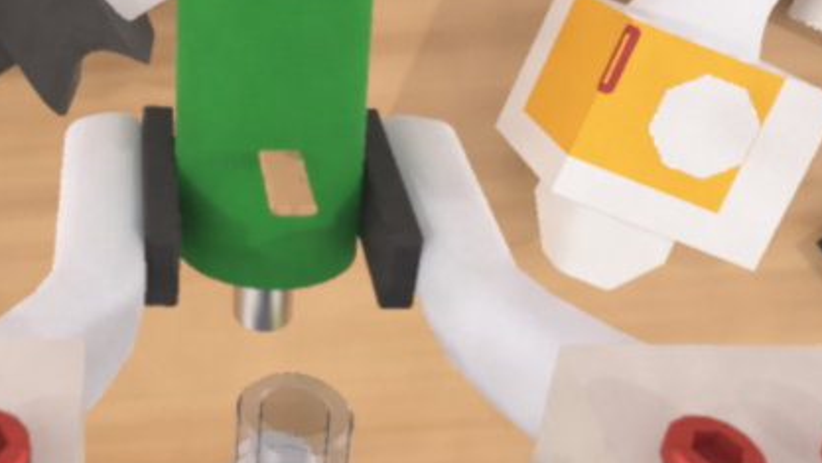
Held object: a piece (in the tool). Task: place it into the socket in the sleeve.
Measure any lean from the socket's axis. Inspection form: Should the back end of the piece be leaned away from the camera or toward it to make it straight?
The back end should be leaned 2° toward the camera.
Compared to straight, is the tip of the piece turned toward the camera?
Yes
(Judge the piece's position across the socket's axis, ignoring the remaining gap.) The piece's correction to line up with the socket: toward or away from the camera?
Toward
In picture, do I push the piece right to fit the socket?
Yes
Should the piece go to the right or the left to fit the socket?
It should go to the right.
